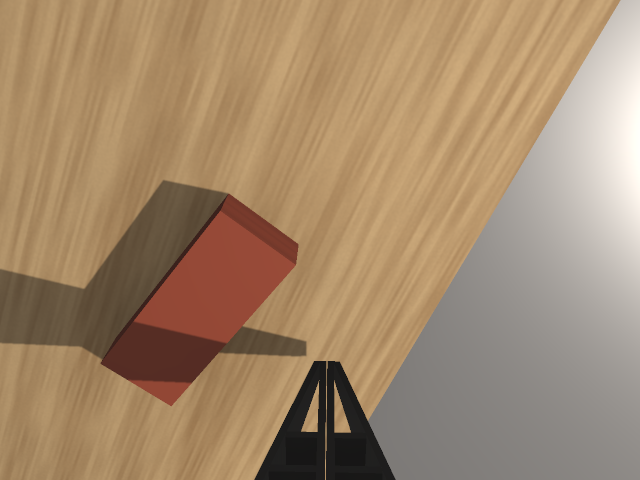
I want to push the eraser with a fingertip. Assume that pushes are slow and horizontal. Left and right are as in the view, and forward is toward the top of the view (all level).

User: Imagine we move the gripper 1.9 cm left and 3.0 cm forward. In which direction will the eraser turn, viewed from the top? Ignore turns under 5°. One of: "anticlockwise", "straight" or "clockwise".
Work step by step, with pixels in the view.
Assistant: The push goes from (326, 368) to (248, 265).
In the view, it goes mostly up.
The center of mass is at (198, 304).
The push's line passes right of the center of mass.
Pushing up, right of the center of mass, turns it counterclockwise.
Answer: anticlockwise
